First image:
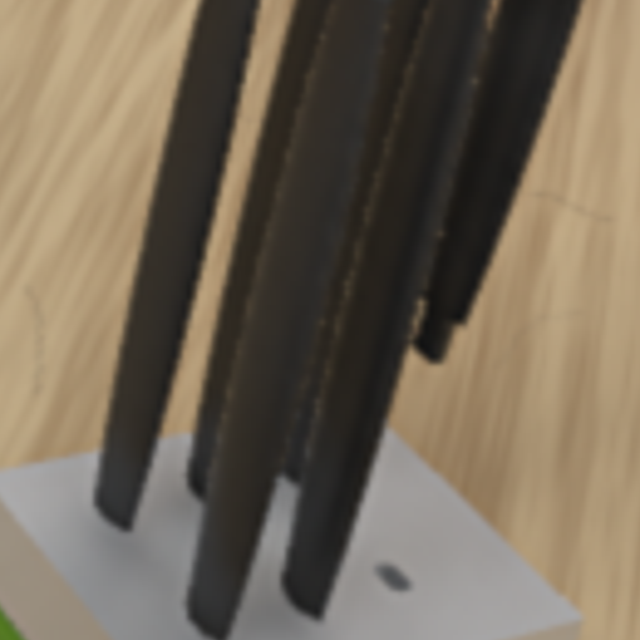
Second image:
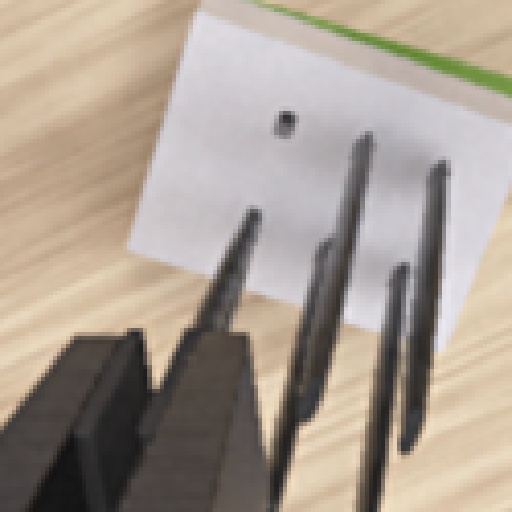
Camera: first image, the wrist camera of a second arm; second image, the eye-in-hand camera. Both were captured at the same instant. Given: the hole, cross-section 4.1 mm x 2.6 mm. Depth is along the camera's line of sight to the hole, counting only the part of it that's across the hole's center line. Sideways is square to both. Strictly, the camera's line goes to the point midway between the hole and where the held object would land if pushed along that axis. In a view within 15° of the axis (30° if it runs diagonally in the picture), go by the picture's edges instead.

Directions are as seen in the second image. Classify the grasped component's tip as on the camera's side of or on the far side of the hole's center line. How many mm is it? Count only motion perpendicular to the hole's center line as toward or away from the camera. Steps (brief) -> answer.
The second image: tip at [252, 220], hole at [285, 124]
The first image: tip at [427, 354], hole at [392, 577]
Let g be the gap along the axis, d the offset away from the second image's camera, and s the offset to the right in the second image
s ≈ -0.2 mm
In the second image it looks 12.2 mm out along the axis: 0.39 g + 0.92 d = 12.2
In the first image it looks 20.0 mm out along the axis: 0.82 g + 0.39 d - 0.43 s = 20.0
Solving: g = 22.5 mm, d = 3.7 mm
Final answer: 3.7 mm to the far side

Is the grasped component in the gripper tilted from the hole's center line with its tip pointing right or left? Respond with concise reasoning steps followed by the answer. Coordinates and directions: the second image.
Tip at [252, 220]
20 mm back along its center line: [220, 294]
If it were straight, that would be at [228, 296]
The difference has a component of 8.5 px left
At about 9.25 px/mm, that's 8.5 / 9.25 = 0.9 mm
Its rear end leans asin(0.9 / 20) = 3° that way, so its tip points right
Final answer: Right
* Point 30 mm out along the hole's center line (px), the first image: [469, 308]
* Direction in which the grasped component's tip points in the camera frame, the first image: [-0.22, 0.91, 0.36]
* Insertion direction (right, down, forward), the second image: [-0.06, -0.52, 0.85]
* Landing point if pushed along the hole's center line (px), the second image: [275, 147]
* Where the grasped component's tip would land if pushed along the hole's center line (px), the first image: [371, 553]

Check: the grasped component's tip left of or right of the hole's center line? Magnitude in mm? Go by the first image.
2.4 mm left

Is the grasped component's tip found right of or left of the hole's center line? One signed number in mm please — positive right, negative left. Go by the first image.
-2.4

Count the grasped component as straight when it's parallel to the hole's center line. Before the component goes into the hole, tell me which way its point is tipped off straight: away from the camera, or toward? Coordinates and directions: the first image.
Toward
